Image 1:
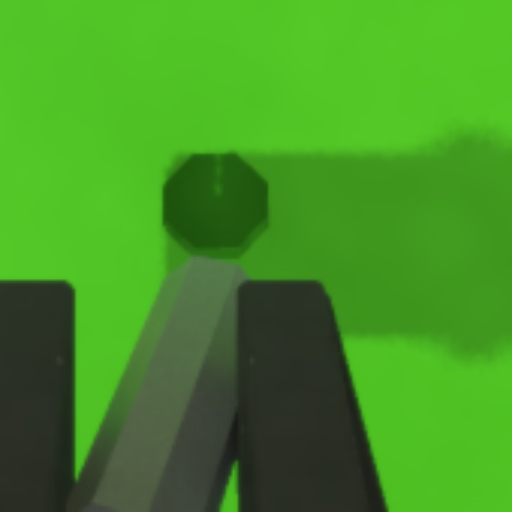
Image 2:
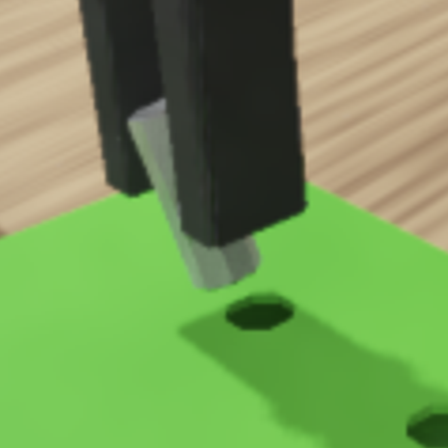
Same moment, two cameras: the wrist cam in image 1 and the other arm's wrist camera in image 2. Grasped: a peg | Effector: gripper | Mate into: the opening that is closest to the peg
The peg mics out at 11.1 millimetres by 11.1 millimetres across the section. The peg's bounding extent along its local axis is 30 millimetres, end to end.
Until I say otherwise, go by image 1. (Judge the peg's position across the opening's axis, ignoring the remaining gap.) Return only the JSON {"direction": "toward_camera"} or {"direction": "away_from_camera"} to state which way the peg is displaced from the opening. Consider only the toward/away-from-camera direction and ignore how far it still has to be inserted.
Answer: {"direction": "away_from_camera"}
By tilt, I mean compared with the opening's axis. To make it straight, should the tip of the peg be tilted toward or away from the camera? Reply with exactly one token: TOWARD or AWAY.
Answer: AWAY
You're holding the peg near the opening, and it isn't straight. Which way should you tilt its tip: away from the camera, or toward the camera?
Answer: away
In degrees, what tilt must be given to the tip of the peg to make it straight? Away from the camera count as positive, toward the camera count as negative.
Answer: +5°
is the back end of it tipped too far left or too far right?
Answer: left
